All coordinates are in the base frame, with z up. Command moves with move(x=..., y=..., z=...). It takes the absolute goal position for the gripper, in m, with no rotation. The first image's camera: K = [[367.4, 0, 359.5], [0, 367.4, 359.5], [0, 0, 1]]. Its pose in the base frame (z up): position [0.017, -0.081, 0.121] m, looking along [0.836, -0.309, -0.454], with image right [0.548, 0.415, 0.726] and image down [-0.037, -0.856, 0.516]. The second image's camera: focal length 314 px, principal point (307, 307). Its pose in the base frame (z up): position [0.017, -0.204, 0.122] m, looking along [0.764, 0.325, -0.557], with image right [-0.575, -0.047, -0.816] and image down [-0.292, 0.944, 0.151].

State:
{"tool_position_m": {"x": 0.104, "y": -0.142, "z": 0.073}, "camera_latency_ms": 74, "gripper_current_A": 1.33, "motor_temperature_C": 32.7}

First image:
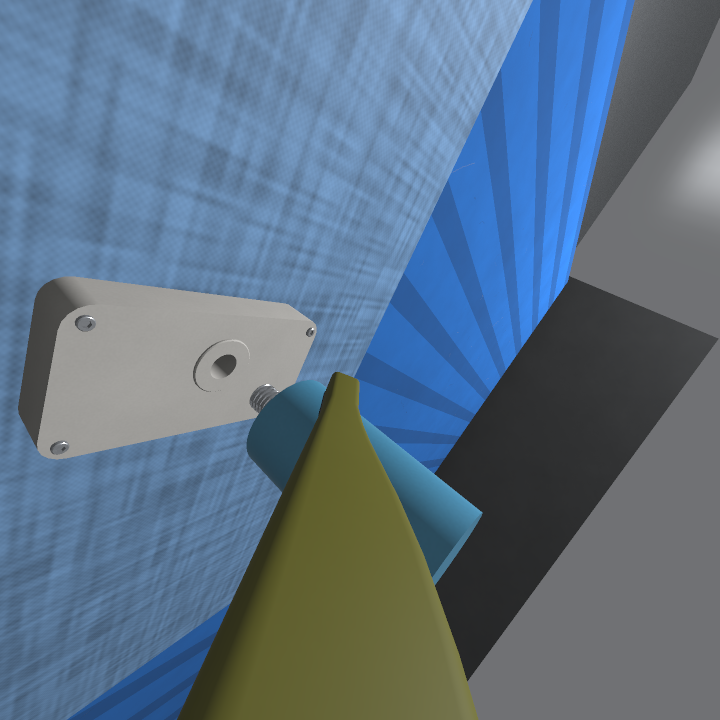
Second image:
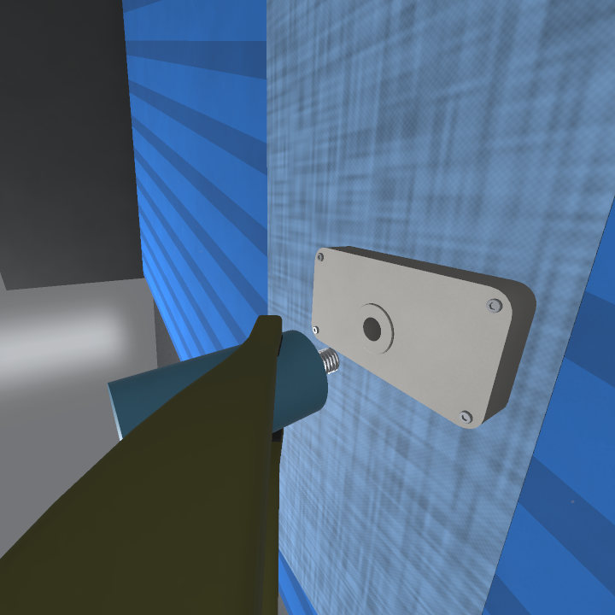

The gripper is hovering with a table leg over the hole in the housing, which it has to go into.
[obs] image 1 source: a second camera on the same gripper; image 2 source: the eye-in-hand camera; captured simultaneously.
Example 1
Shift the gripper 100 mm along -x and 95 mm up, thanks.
move(x=0.004, y=-0.142, z=0.168)
